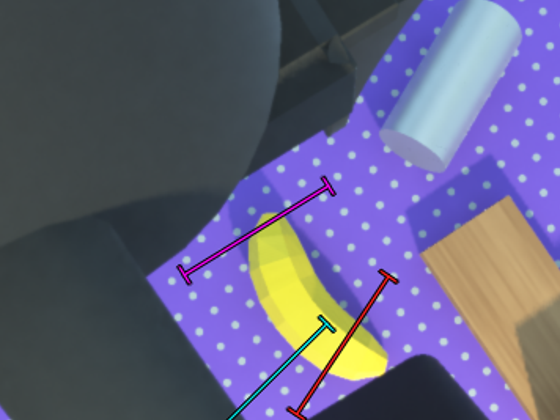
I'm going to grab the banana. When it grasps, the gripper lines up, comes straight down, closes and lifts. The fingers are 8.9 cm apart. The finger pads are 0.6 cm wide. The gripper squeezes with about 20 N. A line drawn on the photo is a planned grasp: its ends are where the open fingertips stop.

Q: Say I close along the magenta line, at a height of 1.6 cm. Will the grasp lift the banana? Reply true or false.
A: false
